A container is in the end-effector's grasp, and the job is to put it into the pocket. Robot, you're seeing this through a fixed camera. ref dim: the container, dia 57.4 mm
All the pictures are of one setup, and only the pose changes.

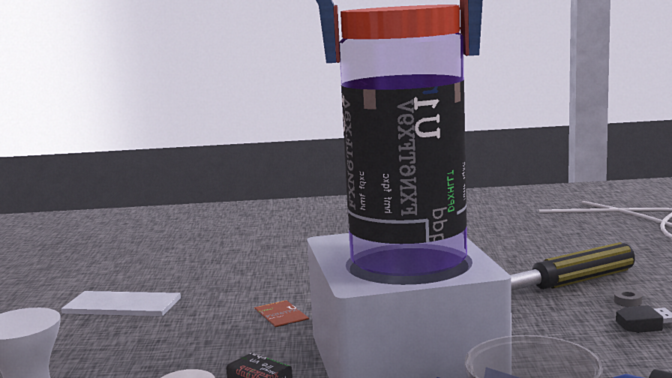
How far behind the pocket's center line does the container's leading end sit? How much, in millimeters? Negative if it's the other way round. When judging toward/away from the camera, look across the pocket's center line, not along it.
0.0
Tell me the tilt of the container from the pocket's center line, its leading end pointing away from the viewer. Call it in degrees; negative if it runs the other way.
0.0
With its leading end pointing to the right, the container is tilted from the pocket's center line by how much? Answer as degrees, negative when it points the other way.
0.0
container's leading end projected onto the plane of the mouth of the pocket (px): (408, 262)

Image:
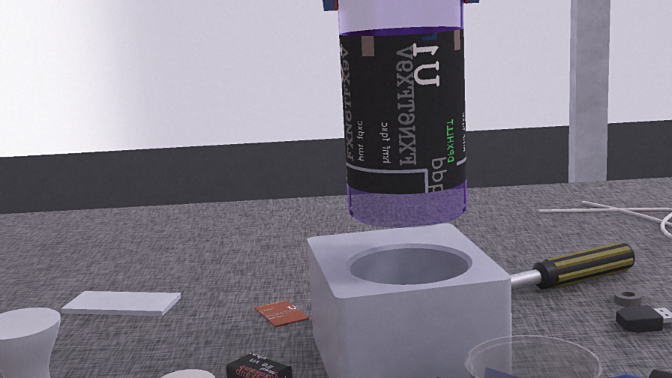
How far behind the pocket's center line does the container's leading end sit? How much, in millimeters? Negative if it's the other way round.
0.1
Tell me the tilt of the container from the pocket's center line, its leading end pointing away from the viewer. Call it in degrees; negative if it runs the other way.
0.0
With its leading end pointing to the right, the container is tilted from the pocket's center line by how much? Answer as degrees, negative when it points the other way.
0.0
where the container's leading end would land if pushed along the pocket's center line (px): (409, 262)

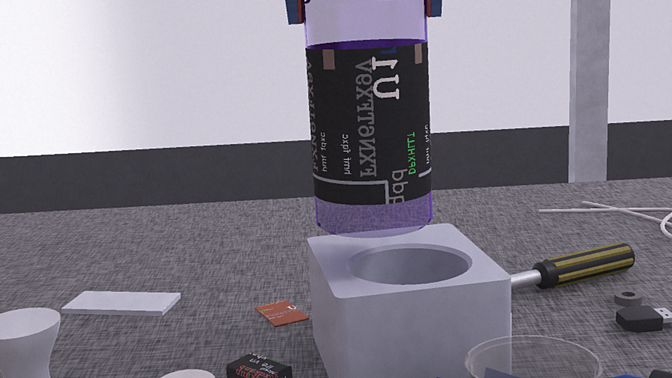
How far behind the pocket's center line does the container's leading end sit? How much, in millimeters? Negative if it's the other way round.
3.3
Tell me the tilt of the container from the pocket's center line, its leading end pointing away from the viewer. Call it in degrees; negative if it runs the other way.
0.0
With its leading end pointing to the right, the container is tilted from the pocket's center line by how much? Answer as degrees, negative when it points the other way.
0.0
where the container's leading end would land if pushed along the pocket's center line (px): (376, 261)

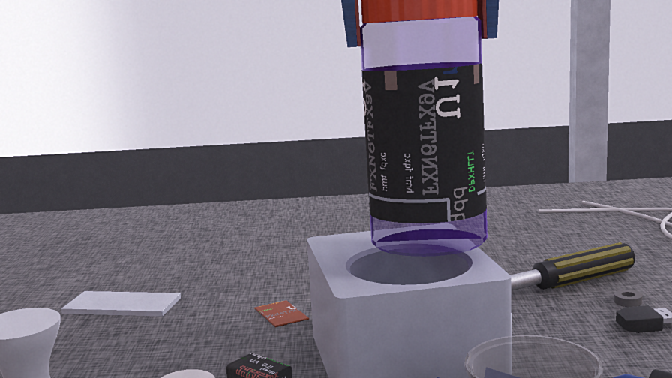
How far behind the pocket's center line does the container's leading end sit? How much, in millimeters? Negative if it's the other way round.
6.9
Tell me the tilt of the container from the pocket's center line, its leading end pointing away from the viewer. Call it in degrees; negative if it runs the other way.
-2.9
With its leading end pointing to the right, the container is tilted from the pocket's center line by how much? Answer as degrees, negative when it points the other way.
0.7
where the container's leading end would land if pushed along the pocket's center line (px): (429, 257)

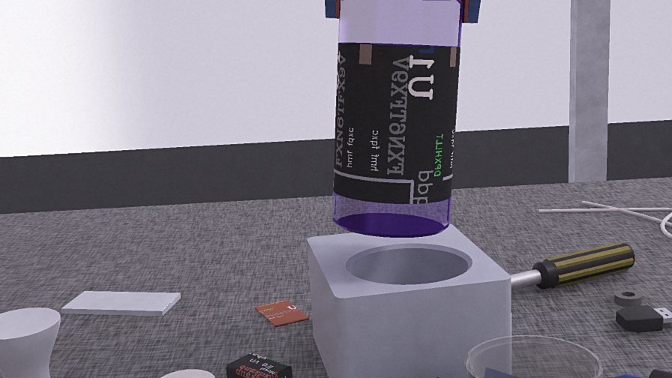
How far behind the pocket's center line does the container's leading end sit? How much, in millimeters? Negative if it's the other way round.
0.6
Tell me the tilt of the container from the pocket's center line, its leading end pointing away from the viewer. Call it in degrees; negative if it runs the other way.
-3.4
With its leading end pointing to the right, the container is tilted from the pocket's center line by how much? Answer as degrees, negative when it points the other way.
-4.9
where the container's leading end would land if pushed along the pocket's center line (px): (391, 262)

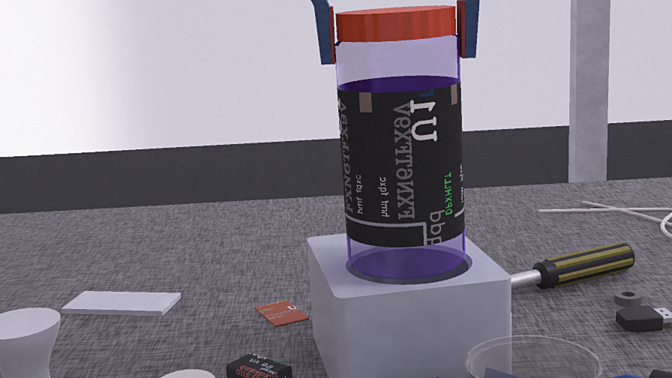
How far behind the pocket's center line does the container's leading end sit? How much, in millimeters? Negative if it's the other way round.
-2.5
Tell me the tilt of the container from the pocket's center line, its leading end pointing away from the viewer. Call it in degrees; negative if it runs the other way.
0.5
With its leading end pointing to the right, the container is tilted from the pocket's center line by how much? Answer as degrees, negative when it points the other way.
0.5
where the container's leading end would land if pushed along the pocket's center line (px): (406, 264)

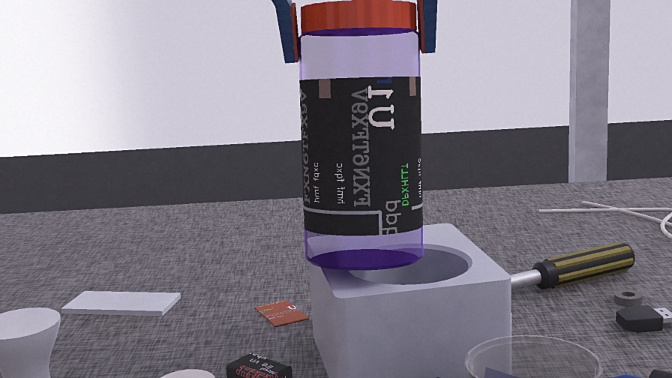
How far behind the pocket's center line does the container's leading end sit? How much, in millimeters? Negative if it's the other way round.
-7.3
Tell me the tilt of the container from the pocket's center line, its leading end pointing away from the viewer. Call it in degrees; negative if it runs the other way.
-7.5
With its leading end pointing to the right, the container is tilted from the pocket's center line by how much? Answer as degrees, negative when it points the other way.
-1.2
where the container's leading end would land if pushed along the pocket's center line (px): (364, 269)

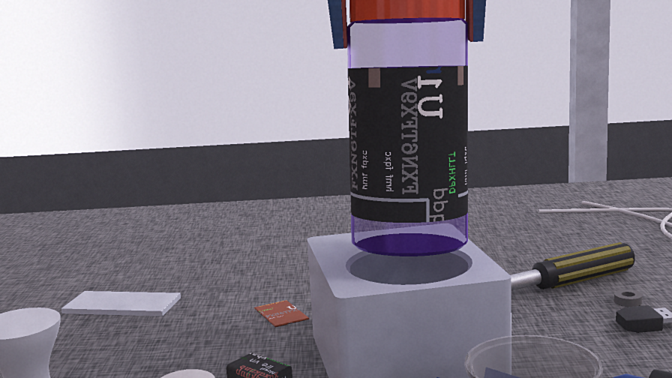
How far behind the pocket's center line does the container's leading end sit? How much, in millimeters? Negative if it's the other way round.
3.4
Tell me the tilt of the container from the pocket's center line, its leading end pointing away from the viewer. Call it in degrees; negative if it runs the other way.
-5.2
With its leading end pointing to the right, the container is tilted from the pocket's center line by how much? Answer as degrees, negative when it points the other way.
-1.4
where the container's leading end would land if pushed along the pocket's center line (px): (409, 260)
